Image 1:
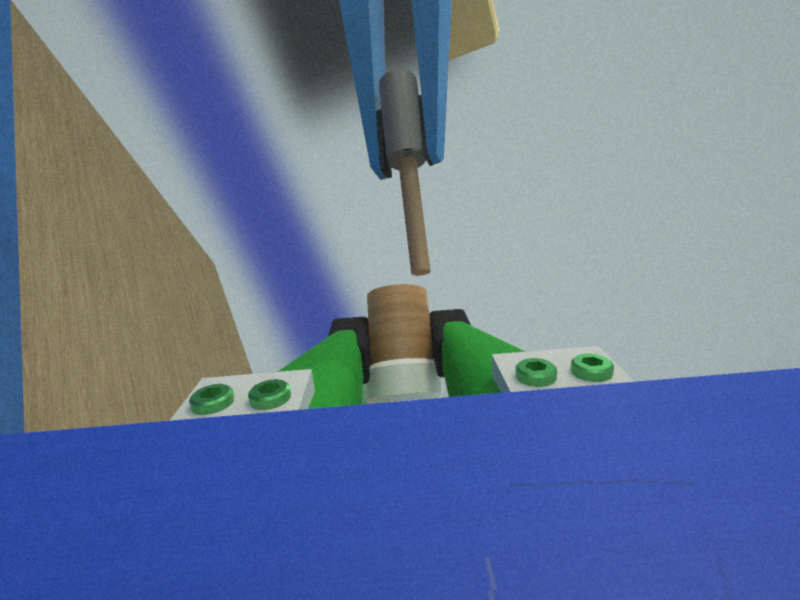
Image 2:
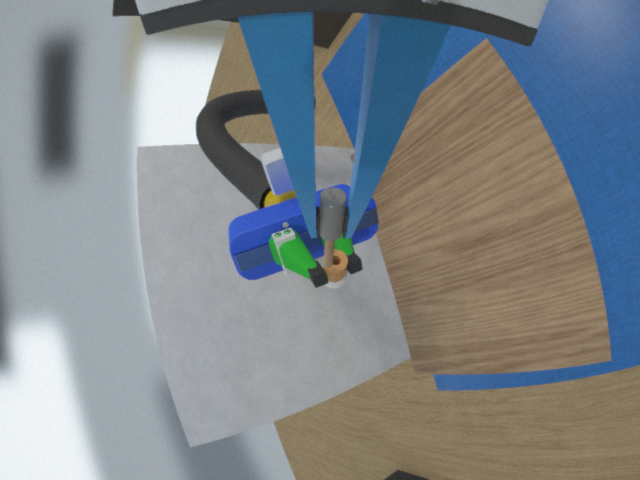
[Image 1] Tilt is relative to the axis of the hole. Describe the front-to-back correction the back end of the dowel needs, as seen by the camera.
Leaning away from the camera
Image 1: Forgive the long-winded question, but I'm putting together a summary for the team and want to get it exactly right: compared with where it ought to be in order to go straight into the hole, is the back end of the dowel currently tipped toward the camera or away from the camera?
Toward
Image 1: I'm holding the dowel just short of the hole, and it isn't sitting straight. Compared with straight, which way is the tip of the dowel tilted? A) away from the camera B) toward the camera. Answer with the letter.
A
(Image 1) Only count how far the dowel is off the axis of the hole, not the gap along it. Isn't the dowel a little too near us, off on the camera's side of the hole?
No
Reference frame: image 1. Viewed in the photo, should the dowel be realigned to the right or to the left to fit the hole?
Left
